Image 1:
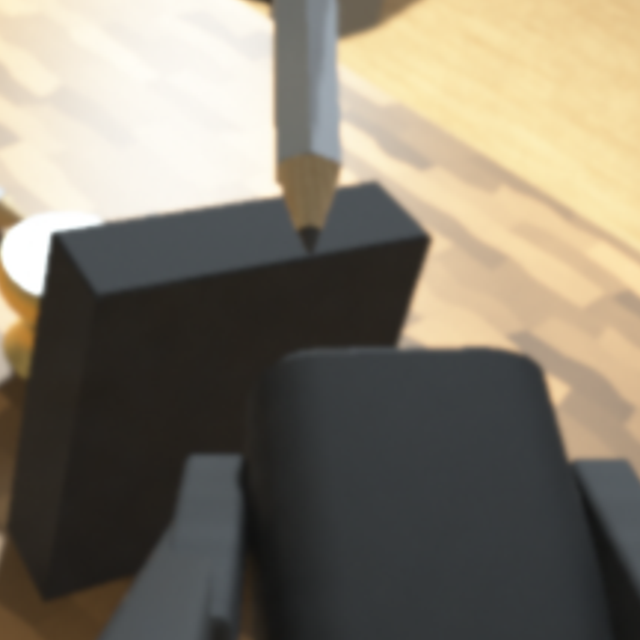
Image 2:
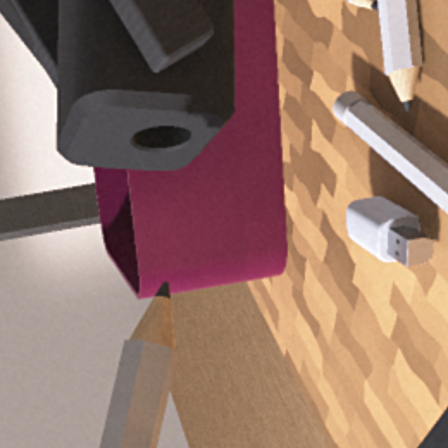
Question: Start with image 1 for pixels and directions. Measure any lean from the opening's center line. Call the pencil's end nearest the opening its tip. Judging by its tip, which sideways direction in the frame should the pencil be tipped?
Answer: Right
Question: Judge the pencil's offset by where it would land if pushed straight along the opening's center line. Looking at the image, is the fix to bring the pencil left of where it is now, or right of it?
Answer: The fix is to bring it right.
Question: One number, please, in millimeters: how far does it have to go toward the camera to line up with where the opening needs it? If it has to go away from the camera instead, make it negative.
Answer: -0.9 mm
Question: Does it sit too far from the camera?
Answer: No.
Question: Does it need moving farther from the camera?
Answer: Yes.
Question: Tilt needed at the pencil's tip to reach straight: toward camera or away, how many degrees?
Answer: Toward, 11°
